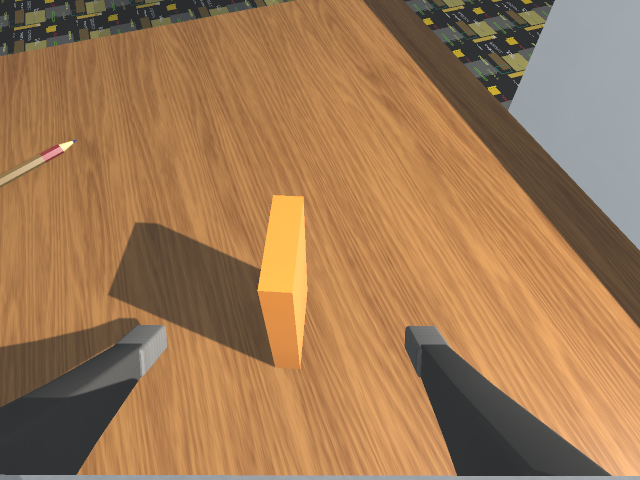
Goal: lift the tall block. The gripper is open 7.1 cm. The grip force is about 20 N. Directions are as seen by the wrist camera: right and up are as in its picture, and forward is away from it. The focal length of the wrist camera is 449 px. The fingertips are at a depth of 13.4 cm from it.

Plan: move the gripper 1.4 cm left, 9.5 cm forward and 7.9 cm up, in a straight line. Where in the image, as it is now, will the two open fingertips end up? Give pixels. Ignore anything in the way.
(202, 141) and (341, 141)

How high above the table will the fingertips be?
8.9 cm

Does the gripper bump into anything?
No

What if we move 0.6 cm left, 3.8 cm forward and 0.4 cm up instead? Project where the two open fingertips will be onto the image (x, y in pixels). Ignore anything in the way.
(184, 305) and (369, 305)
